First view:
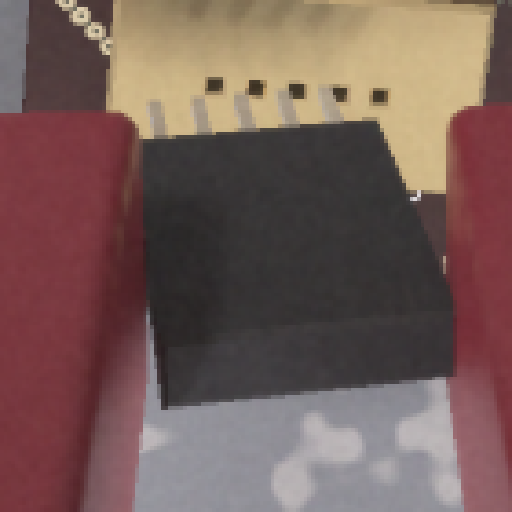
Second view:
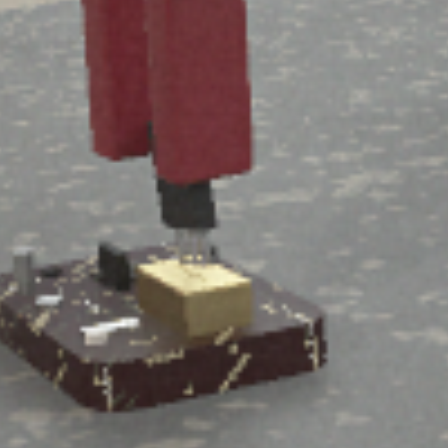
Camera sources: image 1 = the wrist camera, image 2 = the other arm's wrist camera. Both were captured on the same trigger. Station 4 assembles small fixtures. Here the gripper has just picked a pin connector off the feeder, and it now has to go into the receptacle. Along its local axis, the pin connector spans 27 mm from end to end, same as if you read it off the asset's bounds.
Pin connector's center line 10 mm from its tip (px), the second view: (187, 211)
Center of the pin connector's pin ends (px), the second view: (196, 265)
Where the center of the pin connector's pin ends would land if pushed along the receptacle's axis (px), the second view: (197, 278)
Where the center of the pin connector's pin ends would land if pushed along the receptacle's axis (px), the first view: (239, 81)
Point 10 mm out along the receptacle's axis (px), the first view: (305, 178)
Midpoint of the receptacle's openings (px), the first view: (297, 92)
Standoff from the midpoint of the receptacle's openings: 2 mm

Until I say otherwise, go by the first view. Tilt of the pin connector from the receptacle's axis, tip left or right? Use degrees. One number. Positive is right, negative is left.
-6

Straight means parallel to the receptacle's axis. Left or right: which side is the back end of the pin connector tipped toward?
Right

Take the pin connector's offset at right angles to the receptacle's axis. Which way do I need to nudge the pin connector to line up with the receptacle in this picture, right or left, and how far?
Right, 3 mm

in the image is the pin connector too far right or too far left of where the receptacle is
too far left
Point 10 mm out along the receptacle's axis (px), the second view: (187, 220)
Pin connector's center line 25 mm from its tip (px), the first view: (306, 341)

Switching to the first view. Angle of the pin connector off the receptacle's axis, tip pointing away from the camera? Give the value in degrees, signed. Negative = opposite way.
1

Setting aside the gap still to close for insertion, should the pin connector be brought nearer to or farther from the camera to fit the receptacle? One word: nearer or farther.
farther
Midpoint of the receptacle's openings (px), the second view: (191, 273)

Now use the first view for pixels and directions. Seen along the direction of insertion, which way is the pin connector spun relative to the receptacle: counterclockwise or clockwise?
It's spun counterclockwise.
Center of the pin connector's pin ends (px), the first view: (240, 99)
